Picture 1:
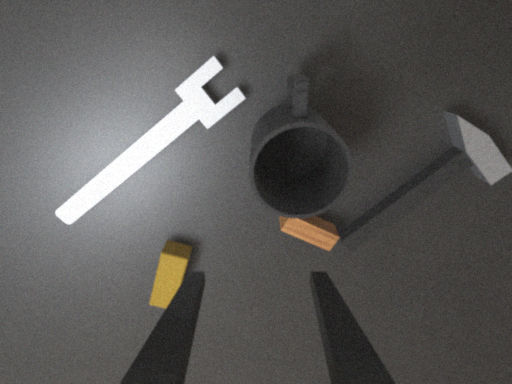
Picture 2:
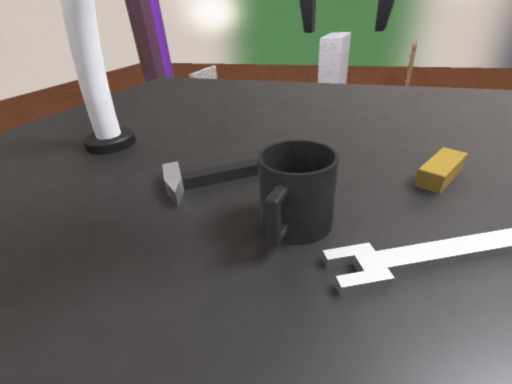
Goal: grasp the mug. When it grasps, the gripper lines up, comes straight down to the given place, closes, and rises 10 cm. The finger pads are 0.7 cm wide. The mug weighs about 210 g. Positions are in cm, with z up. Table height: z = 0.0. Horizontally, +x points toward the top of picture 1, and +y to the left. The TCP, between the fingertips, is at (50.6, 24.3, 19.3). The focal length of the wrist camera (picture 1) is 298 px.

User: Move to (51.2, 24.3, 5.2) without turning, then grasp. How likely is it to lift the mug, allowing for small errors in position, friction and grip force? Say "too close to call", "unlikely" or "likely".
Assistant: likely
